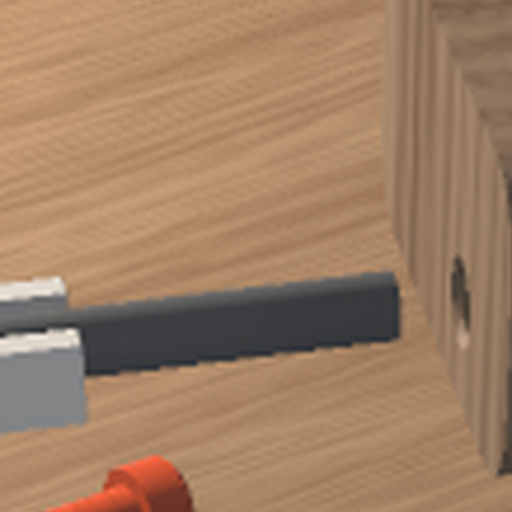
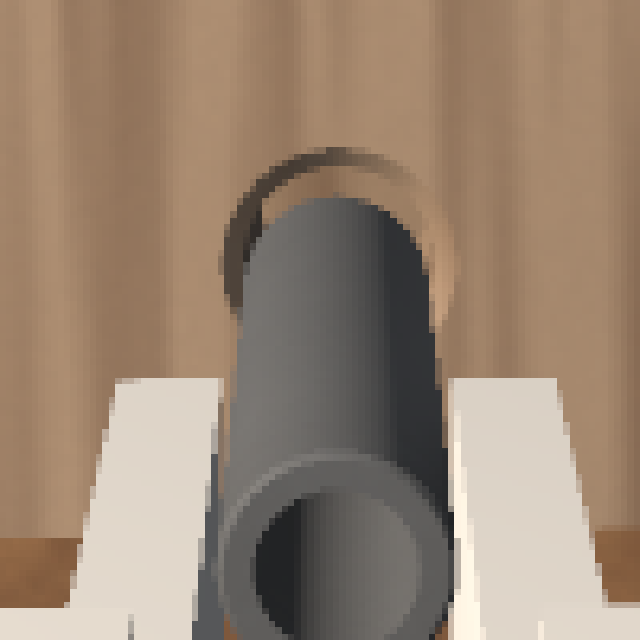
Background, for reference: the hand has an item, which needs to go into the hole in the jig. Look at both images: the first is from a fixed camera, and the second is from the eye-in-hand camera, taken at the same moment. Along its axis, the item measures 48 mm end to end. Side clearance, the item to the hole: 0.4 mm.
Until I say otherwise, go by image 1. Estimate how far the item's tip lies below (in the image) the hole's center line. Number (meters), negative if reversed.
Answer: 0.000

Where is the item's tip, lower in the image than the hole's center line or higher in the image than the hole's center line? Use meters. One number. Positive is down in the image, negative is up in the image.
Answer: 0.000

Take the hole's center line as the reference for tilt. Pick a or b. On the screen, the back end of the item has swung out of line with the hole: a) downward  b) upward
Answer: a

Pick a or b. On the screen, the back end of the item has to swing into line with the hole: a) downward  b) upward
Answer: b

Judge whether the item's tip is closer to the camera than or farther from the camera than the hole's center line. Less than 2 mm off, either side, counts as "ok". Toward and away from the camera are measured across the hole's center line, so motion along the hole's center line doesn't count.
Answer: ok
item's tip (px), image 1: (395, 305)
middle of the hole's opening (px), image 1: (460, 302)
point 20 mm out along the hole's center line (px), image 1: (294, 314)
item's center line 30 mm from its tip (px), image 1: (145, 335)
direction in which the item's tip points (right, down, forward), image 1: [0.98, -0.13, 0.12]
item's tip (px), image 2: (336, 287)
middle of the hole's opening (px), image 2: (339, 264)
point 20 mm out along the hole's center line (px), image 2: (332, 337)
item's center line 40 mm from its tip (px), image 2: (336, 509)
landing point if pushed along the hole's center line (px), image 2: (338, 260)
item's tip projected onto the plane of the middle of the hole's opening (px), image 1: (460, 300)
